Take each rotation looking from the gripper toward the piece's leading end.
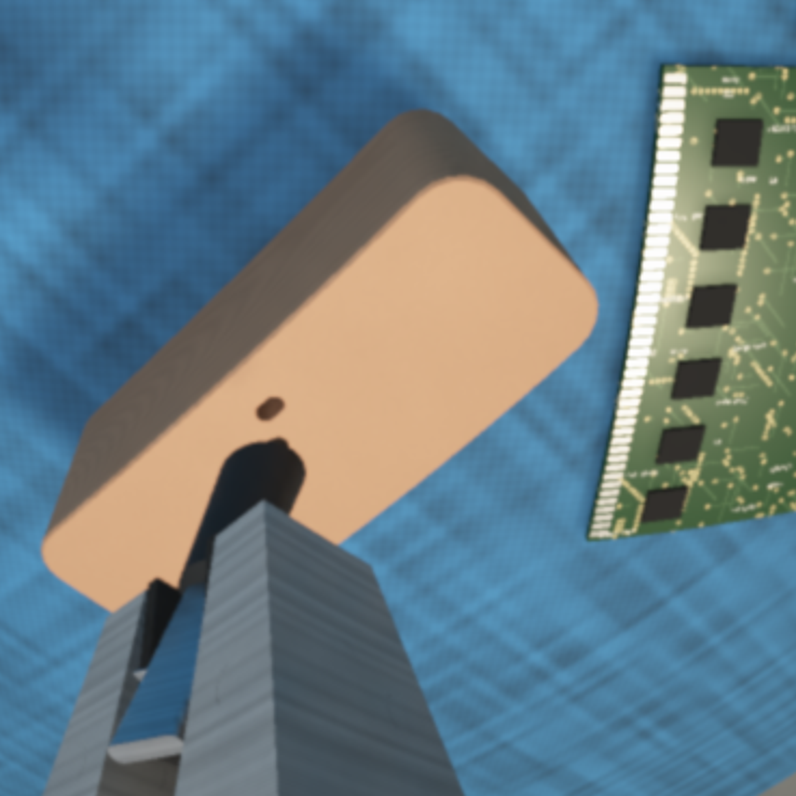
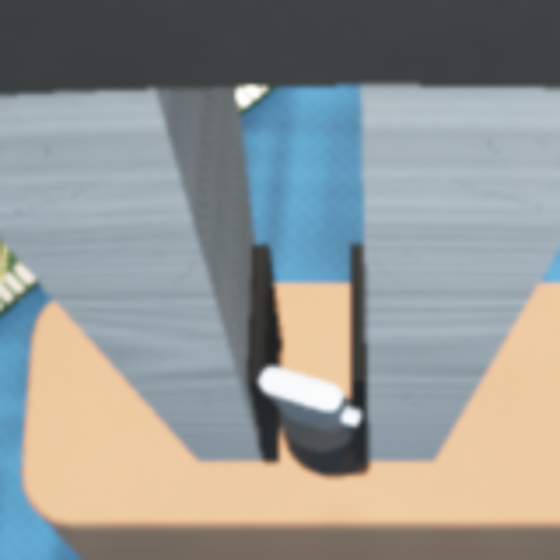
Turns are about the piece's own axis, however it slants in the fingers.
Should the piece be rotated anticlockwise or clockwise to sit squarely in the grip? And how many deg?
anticlockwise, 17 degrees
